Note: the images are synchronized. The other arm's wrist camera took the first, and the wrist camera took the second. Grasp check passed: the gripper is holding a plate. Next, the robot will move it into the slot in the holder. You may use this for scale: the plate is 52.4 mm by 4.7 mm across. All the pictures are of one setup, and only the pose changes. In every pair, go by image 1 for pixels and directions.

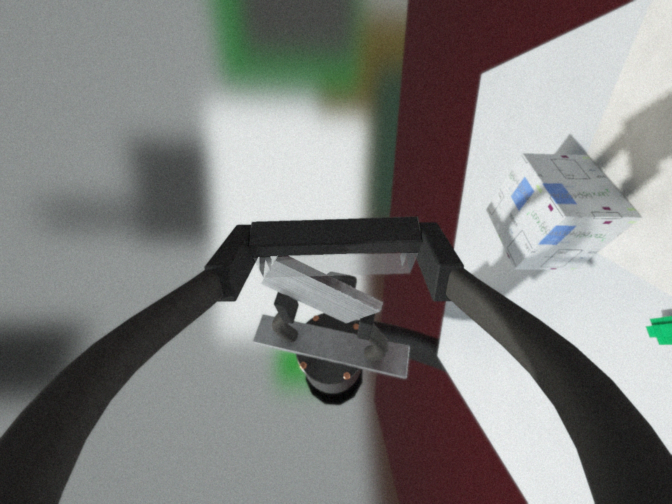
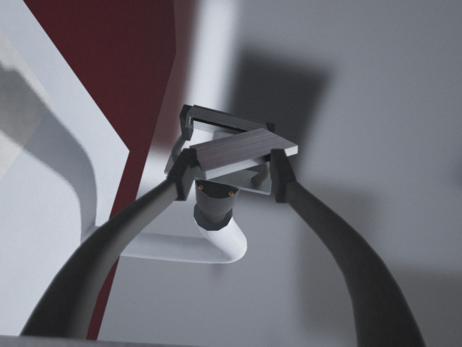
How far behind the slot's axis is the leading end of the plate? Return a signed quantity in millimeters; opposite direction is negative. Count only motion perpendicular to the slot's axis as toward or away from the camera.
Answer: -2.2
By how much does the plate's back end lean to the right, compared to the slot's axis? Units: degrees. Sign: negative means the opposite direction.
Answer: -22
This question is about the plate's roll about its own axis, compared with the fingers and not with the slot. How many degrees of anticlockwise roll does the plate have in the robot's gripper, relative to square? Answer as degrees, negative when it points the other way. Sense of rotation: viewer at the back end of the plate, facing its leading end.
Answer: +6
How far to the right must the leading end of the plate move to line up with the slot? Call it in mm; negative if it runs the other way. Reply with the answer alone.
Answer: +2.2
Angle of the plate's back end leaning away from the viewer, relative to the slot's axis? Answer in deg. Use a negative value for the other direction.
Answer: +10
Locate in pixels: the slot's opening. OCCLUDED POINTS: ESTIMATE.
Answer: [336, 264]

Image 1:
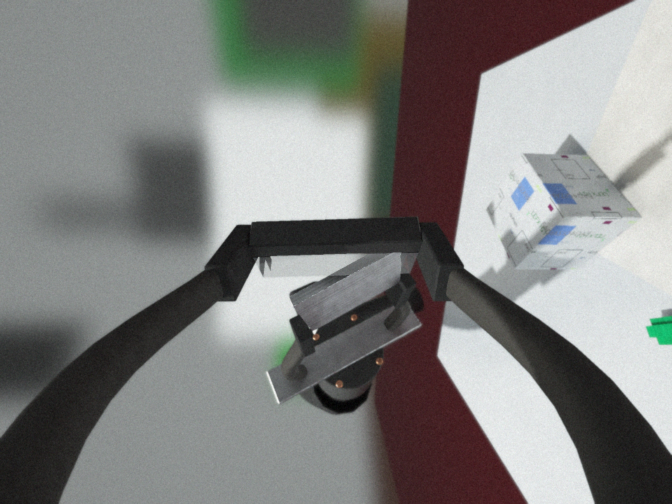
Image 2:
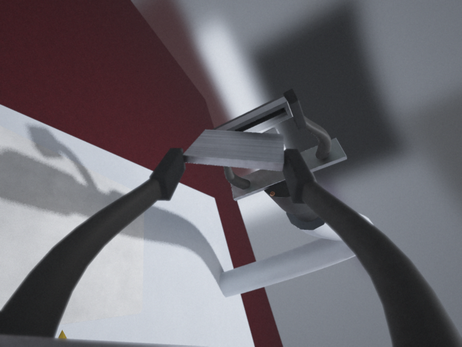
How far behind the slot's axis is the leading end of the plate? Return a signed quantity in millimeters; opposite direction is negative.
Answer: -1.5
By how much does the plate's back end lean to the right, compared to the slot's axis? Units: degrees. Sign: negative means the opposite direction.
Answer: +7
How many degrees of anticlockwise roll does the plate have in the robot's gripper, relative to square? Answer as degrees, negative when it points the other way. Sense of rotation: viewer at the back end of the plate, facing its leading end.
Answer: 0
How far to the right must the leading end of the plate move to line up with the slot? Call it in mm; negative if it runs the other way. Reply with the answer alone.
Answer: -4.5
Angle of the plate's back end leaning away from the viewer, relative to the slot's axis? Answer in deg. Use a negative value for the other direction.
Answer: +2
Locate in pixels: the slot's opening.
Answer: [336, 264]
